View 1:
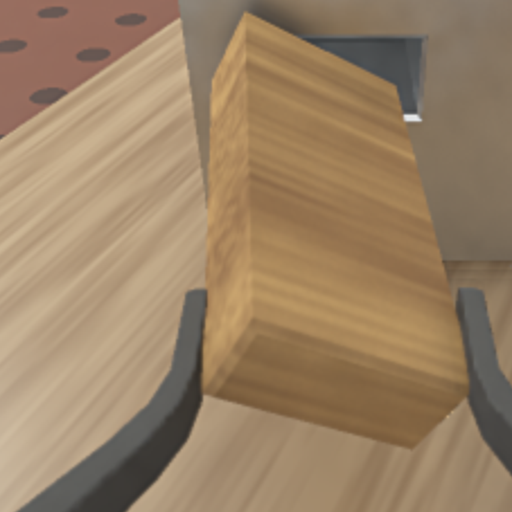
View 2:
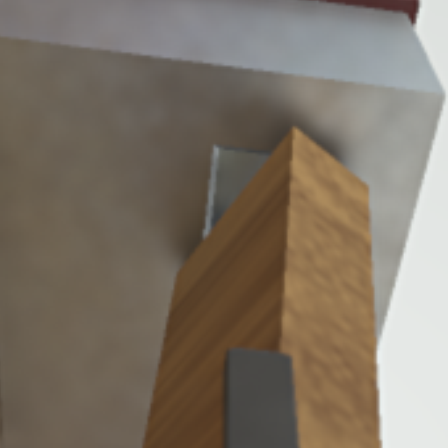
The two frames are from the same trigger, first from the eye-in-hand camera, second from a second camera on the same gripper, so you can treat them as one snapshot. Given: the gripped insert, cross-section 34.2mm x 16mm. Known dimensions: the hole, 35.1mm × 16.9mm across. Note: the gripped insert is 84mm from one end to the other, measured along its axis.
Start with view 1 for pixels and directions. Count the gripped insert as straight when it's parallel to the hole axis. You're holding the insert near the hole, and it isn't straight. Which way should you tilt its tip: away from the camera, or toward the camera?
away
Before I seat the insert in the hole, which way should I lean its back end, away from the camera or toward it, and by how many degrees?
Toward the camera, by 4.0 degrees.
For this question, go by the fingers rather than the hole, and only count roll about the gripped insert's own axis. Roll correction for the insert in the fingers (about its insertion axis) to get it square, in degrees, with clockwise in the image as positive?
-29.5°
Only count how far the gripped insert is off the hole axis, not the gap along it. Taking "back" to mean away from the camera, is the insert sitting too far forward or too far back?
too far forward
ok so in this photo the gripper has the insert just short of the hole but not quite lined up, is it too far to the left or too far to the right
too far to the left
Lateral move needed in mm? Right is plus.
6.7 mm
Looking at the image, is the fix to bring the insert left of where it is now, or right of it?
The fix is to bring it right.
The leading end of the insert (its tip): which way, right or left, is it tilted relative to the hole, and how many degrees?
Left, 4.9°
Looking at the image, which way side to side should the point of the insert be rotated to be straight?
Right
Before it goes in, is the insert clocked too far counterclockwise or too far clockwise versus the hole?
clockwise
